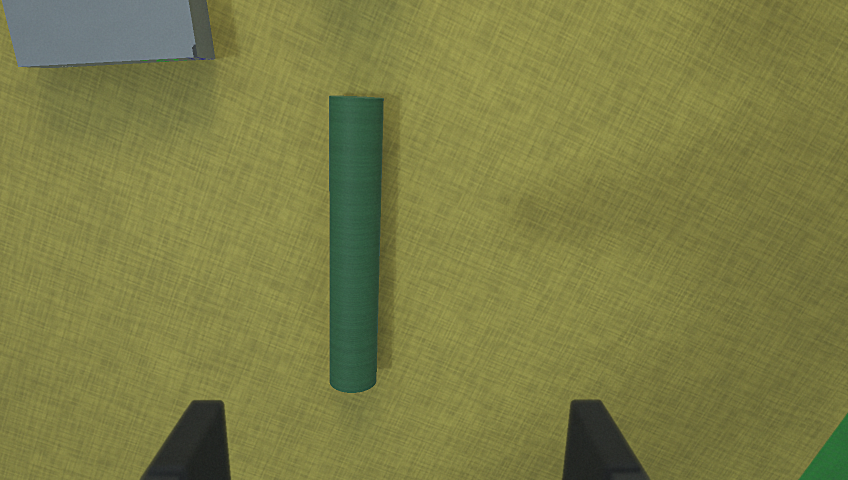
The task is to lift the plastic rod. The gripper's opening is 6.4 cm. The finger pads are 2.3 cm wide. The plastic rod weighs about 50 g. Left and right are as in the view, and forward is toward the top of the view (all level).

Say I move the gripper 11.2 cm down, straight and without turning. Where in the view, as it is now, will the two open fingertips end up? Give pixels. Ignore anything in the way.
(318, 267) and (482, 268)

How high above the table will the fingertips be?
4.9 cm

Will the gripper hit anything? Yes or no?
No

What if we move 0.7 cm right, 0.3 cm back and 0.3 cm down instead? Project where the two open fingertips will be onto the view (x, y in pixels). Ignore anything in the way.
(273, 460) and (593, 458)

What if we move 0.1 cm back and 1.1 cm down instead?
(244, 429) and (546, 428)
